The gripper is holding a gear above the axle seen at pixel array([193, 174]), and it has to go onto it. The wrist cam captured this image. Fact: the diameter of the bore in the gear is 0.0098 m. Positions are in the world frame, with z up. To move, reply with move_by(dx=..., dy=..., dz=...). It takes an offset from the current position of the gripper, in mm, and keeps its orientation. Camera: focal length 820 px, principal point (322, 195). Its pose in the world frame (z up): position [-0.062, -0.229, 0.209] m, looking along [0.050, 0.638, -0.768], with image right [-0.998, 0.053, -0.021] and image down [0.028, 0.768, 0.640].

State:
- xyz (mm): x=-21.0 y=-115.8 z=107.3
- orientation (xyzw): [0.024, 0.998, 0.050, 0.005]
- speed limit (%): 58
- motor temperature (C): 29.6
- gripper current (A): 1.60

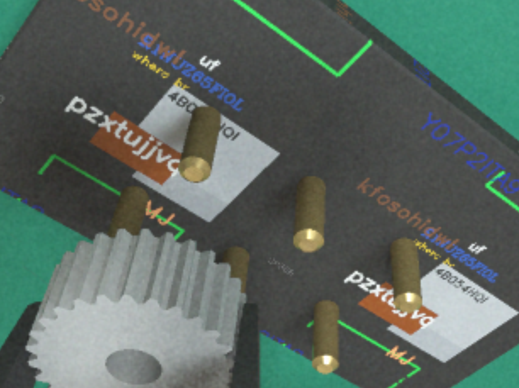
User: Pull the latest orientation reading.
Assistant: [0.024, 0.998, 0.050, 0.005]
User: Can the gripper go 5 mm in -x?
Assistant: move_by(dx=-5.0, dy=0.0, dz=0.0)
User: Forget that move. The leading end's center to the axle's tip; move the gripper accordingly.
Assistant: move_by(dx=4.2, dy=20.5, dz=-64.4)
